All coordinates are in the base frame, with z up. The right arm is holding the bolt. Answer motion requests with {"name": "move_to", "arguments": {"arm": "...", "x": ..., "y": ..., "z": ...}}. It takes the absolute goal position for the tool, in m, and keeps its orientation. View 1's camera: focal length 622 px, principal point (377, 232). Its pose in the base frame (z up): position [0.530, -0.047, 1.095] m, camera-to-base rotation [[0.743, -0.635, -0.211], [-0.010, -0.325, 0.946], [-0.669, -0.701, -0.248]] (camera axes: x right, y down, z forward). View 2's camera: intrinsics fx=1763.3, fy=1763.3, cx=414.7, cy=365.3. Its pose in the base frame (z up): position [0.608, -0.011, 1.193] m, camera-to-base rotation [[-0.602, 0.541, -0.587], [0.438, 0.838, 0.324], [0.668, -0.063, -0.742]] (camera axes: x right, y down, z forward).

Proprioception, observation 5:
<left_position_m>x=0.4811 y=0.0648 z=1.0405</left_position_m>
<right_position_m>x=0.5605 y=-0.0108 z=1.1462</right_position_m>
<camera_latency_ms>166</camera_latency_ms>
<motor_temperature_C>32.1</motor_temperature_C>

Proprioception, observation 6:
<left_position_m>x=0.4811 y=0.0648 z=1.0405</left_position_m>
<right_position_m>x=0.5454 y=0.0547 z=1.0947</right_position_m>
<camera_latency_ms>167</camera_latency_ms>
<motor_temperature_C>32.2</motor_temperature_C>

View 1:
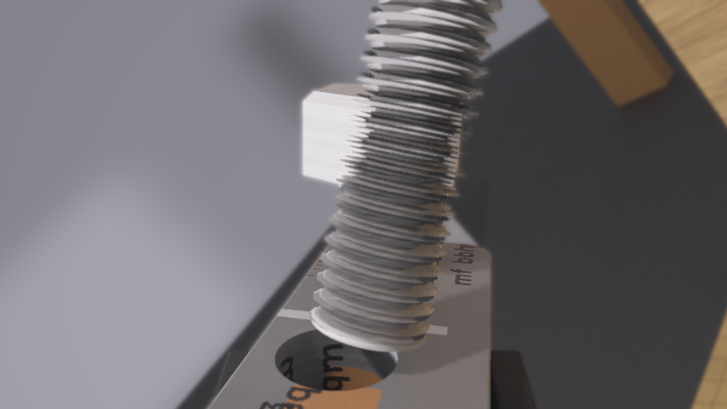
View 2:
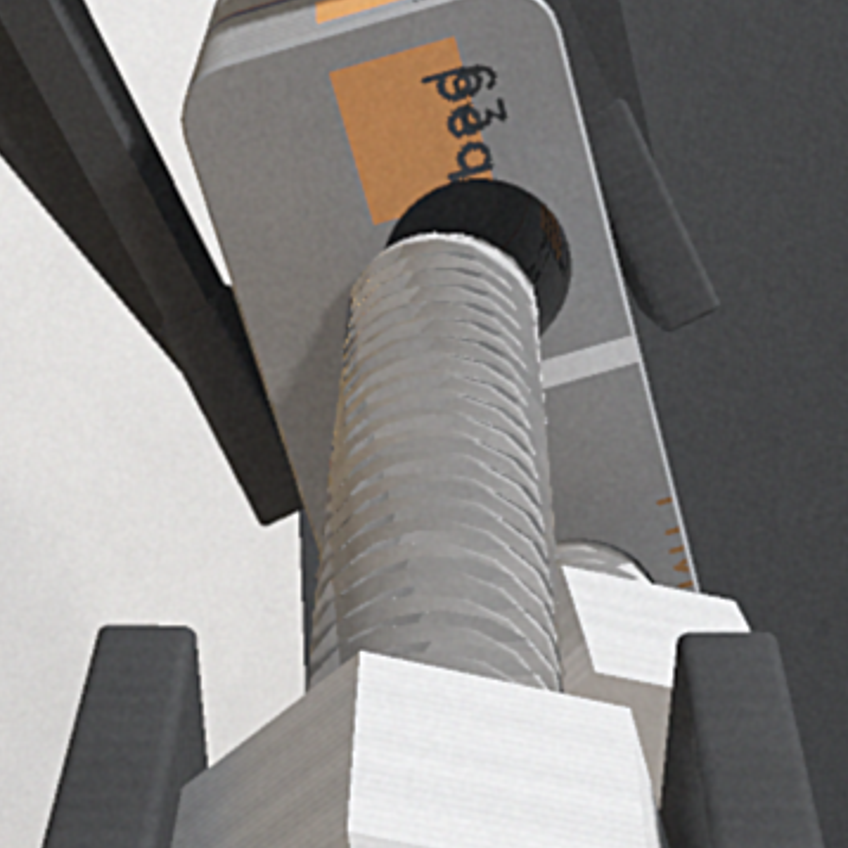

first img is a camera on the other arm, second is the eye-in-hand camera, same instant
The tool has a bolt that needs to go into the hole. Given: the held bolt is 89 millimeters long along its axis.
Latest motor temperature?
32.2 C
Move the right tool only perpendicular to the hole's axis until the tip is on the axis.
{"name": "move_to", "arguments": {"arm": "right", "x": 0.5418, "y": 0.0536, "z": 1.0982}}
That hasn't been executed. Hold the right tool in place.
{"name": "move_to", "arguments": {"arm": "right", "x": 0.5454, "y": 0.0547, "z": 1.0947}}
